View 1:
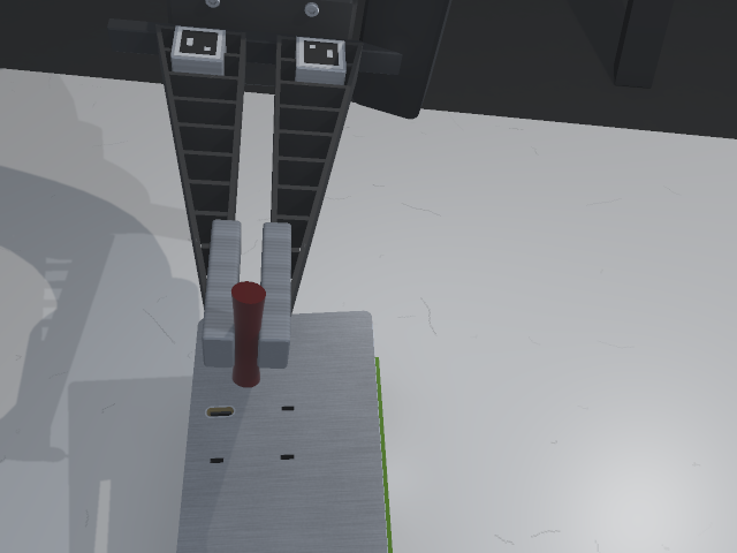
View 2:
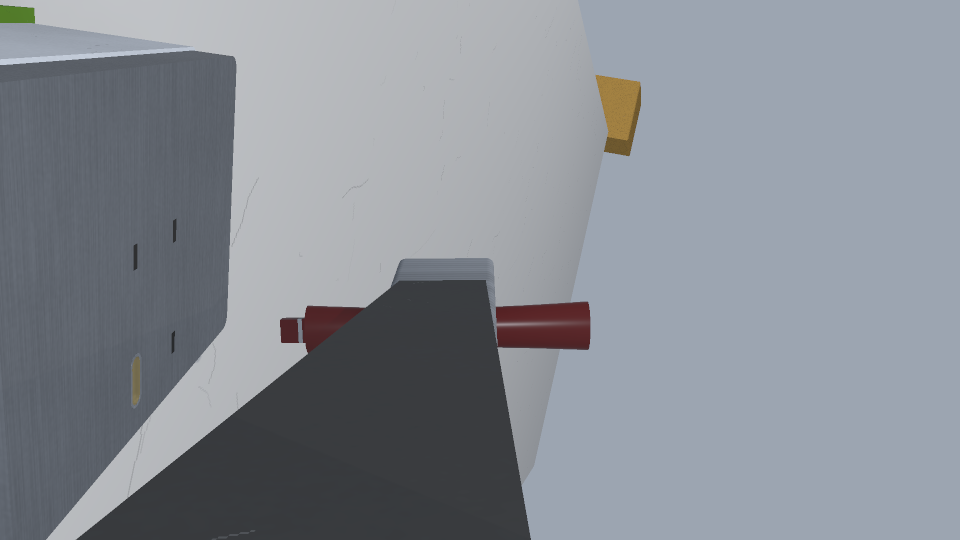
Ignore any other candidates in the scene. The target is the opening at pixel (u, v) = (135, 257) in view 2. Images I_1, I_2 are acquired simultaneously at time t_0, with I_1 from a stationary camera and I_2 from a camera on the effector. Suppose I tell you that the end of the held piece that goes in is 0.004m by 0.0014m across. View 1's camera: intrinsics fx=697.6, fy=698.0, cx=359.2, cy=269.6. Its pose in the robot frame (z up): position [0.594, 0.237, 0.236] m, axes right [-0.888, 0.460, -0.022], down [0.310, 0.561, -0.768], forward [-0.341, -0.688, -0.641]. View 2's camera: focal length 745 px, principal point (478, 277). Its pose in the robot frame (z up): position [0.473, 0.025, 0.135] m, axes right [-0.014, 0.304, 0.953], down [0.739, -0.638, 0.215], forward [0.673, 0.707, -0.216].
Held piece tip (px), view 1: (245, 384)
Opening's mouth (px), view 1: (287, 408)
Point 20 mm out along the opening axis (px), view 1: (281, 382)
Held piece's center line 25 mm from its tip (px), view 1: (247, 344)
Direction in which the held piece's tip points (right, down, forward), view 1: [-0.15, 0.56, 0.82]
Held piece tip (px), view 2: (281, 330)
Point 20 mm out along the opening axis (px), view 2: (261, 273)
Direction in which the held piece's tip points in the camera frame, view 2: [-1.00, 0.02, 0.00]
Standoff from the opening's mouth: 23.3 mm
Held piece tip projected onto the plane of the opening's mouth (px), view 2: (140, 312)
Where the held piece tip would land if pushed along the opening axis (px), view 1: (256, 415)
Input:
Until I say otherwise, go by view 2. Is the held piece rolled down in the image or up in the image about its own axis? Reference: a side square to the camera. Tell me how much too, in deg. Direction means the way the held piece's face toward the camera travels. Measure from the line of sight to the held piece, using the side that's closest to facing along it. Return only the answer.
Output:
13° down
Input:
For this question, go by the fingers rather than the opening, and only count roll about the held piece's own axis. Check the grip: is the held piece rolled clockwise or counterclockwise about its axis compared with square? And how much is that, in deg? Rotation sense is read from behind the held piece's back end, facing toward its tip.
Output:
9° clockwise
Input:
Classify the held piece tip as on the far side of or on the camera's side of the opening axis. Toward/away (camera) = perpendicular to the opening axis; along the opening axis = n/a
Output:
Far side
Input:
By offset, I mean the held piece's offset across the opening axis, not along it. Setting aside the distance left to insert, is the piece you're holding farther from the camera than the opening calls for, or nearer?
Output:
Farther
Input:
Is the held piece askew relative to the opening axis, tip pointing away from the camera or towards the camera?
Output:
Away
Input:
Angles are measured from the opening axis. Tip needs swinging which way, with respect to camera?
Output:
Toward the camera.
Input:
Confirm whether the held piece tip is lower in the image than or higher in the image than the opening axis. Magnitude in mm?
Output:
8.8 mm lower
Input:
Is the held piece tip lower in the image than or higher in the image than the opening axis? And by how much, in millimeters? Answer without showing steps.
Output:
8.8 mm lower
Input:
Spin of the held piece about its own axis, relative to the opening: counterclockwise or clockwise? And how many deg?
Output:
9° clockwise
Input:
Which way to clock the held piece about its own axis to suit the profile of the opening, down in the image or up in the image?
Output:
Down
